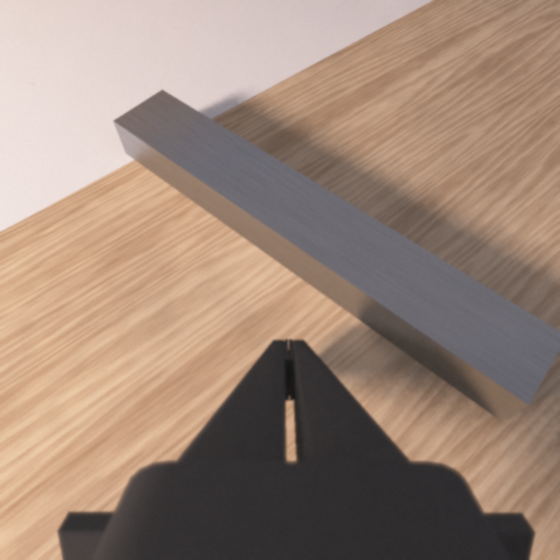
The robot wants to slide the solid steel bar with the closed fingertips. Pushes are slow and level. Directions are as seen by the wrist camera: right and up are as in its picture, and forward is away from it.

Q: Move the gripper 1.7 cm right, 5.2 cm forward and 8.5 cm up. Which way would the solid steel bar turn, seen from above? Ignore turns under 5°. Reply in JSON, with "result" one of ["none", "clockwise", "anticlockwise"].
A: {"result": "anticlockwise"}
